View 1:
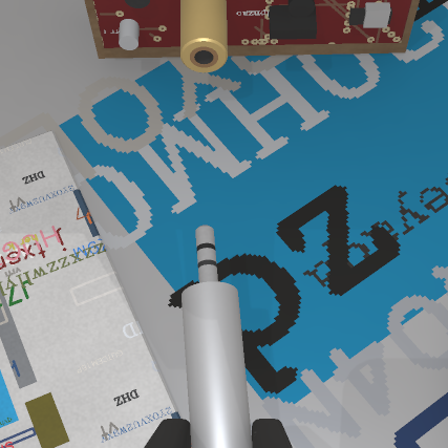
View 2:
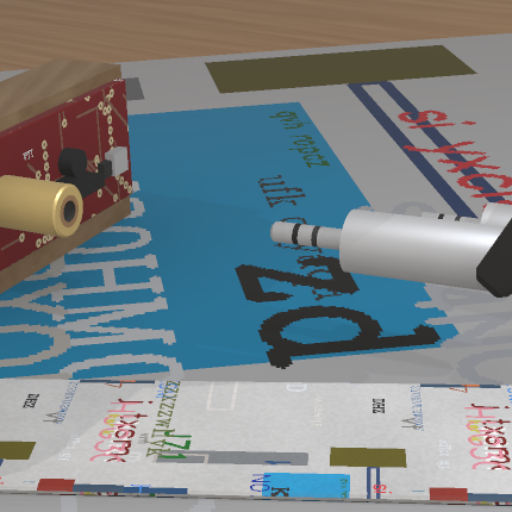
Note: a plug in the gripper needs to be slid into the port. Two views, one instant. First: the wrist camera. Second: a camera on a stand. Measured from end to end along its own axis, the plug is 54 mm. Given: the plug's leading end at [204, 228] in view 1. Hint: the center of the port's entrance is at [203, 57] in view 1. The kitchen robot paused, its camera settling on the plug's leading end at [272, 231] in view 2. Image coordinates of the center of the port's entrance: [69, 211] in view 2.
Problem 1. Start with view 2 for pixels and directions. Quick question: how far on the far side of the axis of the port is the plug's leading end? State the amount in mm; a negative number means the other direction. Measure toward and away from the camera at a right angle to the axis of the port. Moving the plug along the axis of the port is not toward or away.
-1.0
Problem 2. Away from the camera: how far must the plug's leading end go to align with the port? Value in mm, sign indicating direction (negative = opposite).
1.0
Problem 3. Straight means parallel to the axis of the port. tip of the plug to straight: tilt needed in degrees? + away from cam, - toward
+3°
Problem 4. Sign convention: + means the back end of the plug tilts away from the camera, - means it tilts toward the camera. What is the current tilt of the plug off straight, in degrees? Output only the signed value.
+3
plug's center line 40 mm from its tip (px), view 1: [220, 429]
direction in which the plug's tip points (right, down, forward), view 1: [-0.09, -0.94, 0.33]
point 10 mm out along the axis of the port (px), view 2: [114, 218]
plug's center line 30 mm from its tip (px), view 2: [443, 252]
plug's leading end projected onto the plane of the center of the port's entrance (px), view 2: [67, 199]
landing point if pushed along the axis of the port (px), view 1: [203, 49]
